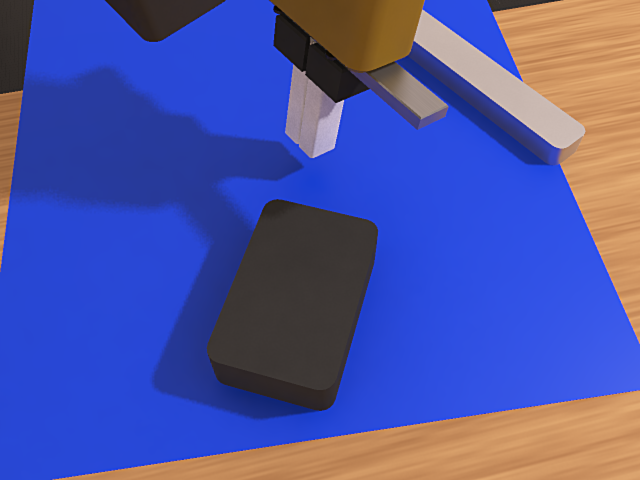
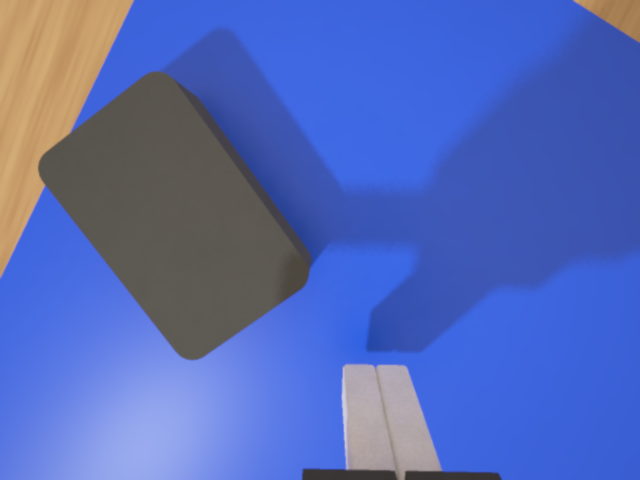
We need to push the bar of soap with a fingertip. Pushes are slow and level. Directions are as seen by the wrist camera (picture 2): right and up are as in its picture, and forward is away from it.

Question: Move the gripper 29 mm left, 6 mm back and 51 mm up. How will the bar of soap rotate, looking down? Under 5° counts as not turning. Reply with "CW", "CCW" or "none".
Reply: CCW

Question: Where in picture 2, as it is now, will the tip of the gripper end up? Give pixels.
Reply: (287, 231)

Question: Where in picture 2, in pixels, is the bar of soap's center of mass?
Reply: (188, 219)

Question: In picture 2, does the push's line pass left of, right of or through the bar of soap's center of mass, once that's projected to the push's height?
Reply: Right of it
